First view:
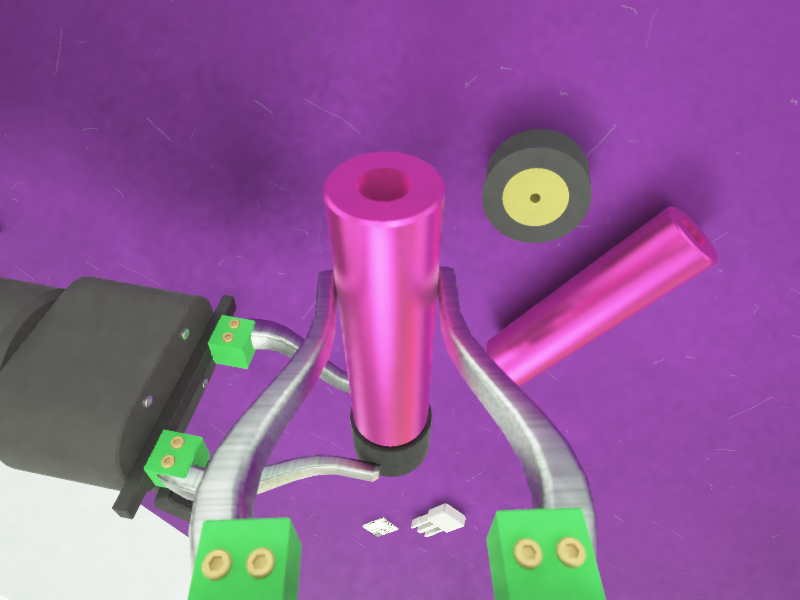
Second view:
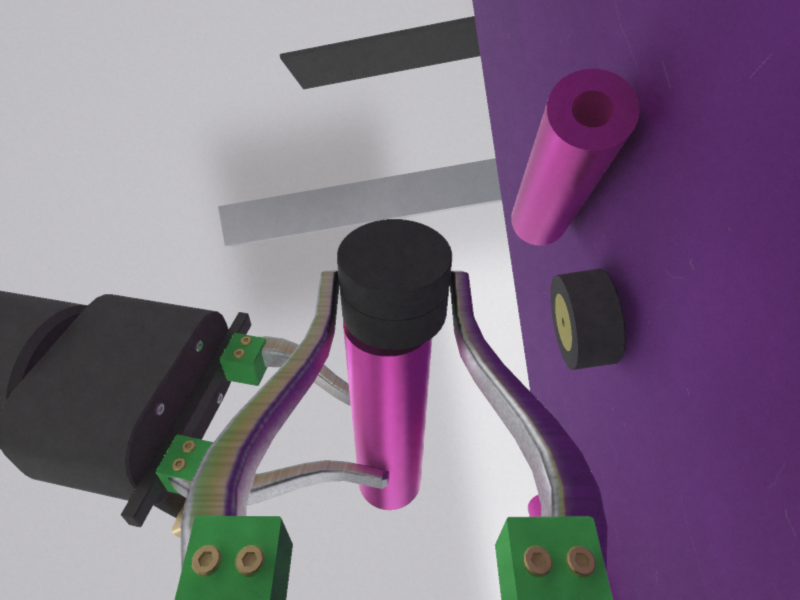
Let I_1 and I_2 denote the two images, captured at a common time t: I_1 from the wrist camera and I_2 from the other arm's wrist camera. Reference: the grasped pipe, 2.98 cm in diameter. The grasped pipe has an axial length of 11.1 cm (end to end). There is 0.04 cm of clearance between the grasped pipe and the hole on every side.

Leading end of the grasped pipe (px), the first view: (390, 411)
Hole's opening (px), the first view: (390, 413)
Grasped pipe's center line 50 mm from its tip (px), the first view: (388, 335)
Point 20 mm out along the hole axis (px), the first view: (390, 387)
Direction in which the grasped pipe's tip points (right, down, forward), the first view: [0.01, 0.66, 0.75]
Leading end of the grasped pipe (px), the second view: (388, 321)
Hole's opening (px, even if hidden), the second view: (394, 310)
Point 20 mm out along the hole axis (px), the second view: (394, 350)
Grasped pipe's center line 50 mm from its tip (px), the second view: (389, 407)
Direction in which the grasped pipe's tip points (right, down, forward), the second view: [0.00, -0.71, -0.70]
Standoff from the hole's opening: 5.6 mm
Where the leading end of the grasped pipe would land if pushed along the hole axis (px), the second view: (388, 309)
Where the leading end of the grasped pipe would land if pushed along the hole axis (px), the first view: (390, 418)

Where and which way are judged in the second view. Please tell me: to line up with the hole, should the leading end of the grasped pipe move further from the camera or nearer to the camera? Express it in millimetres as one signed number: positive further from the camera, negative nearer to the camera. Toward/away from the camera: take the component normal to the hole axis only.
-0.3

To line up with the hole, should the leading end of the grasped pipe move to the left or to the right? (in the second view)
Right

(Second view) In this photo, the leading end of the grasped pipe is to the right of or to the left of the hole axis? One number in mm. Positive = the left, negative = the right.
+2.0
